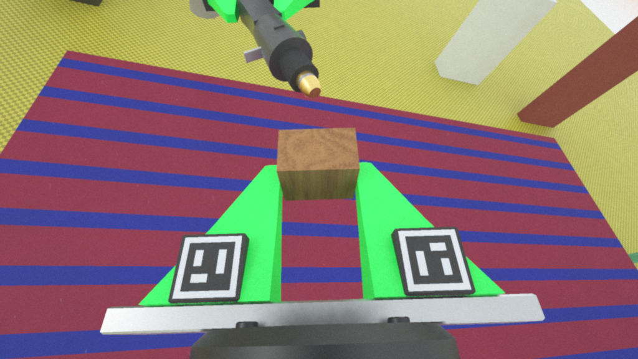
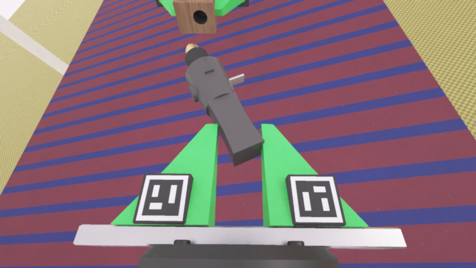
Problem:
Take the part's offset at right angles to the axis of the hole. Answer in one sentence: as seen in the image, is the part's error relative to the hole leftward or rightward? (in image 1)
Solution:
Its error is rightward.
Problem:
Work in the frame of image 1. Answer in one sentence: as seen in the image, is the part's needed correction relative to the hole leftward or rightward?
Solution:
Its needed correction is leftward.
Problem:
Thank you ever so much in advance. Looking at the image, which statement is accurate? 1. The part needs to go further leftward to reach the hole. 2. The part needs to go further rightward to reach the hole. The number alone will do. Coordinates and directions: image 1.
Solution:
1
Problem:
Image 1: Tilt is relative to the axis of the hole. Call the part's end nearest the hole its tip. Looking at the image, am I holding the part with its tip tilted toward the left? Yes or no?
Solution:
No
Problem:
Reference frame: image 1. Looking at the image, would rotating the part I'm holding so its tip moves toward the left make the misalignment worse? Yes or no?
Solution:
No
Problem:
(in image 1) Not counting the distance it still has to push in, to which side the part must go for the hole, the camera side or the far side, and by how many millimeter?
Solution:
To the camera side, 2 mm.
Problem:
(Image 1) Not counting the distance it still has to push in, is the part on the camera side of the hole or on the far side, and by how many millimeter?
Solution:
On the far side, 2 mm.
